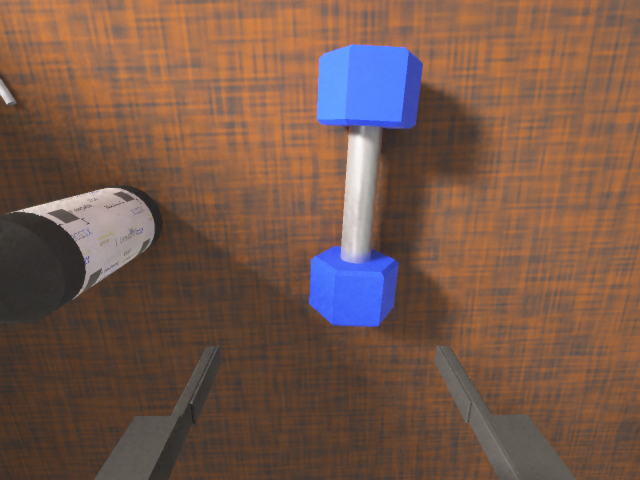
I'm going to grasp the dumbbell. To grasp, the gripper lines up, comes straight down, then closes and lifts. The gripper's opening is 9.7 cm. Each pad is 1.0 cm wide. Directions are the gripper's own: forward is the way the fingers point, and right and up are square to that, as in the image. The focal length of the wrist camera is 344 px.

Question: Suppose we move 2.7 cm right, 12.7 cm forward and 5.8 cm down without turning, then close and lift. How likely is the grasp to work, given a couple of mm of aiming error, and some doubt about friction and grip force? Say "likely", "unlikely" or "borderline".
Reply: unlikely

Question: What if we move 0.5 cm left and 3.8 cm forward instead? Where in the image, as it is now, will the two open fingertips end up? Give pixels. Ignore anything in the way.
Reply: (229, 312) and (403, 312)

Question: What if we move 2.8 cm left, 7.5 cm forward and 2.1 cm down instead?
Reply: (211, 312) and (355, 312)
